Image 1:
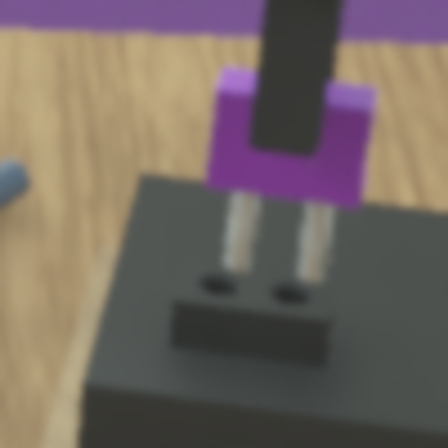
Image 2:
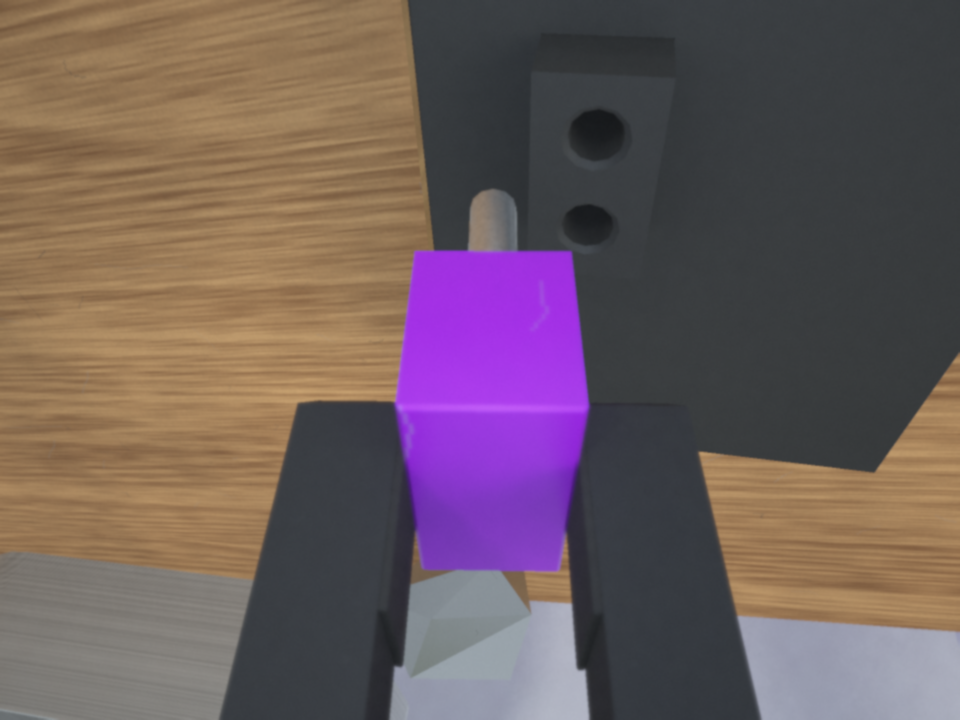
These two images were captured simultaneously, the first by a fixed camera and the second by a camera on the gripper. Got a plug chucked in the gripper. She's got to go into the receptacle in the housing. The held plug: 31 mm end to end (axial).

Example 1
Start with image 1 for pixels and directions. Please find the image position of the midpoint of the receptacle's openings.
(256, 289)

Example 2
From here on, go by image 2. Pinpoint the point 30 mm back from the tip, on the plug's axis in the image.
(491, 488)

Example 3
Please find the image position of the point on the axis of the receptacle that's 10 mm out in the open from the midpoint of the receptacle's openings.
(585, 240)

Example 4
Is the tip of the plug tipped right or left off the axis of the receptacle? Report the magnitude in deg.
Left, 9°

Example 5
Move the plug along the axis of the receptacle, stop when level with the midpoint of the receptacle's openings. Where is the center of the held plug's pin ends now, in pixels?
(505, 203)

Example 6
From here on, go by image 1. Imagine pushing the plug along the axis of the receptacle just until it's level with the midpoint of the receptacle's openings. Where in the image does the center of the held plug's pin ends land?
(269, 321)

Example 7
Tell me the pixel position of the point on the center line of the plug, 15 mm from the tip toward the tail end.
(285, 184)

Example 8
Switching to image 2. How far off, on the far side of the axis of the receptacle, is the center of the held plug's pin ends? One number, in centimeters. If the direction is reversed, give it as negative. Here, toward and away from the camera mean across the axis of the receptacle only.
0.43

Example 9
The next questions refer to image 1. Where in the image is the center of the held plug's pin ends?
(274, 271)

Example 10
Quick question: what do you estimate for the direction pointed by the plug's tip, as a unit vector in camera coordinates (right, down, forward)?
[-0.08, 0.95, 0.31]

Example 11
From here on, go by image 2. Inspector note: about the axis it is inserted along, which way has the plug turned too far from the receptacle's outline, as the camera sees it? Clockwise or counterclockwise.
clockwise

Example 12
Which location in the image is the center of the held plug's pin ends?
(492, 253)

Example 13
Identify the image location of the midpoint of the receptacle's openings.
(591, 186)

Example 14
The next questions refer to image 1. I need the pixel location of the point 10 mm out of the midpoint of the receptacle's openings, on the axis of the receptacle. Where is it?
(261, 237)

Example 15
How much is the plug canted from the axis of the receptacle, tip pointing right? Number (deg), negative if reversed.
-1

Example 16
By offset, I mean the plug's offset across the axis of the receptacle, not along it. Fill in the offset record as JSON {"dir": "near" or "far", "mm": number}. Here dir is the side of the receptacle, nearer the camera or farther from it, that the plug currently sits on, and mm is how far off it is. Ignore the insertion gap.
{"dir": "near", "mm": 10.1}

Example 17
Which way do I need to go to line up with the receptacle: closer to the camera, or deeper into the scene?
Deeper into the scene.
